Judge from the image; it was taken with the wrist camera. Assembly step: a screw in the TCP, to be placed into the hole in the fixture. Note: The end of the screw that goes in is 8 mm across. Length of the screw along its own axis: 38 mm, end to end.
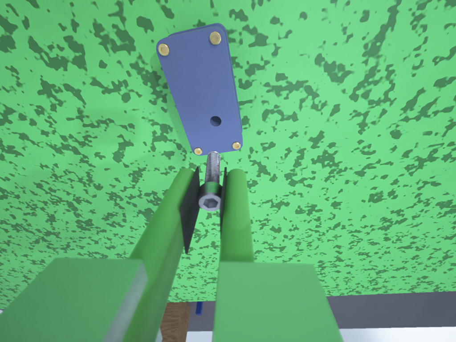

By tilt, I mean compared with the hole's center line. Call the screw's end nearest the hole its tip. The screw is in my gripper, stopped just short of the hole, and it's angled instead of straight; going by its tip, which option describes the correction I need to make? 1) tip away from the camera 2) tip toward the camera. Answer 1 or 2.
2
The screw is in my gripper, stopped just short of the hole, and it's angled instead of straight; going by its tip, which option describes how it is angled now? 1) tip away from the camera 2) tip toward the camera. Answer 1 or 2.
1
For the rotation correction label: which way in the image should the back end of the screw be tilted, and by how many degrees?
Left, 2°
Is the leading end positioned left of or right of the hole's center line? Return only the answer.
right
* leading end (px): (213, 156)
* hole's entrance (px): (215, 121)
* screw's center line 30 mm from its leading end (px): (211, 190)
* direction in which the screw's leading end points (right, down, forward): [-0.02, -0.61, 0.79]
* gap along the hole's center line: 4.40 cm
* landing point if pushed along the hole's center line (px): (218, 122)
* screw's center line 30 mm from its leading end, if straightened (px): (208, 192)
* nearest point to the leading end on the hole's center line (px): (209, 154)
